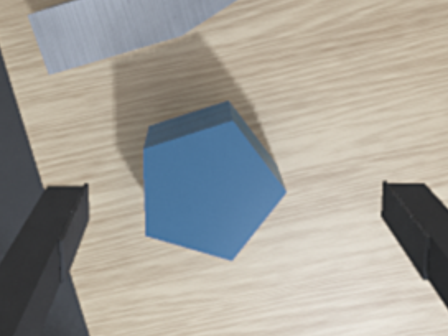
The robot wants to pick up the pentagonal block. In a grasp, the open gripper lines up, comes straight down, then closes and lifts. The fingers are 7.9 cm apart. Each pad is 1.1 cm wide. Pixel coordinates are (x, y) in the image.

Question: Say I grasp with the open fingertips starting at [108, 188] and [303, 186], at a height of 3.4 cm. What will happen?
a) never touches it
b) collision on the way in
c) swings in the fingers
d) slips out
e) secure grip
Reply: a
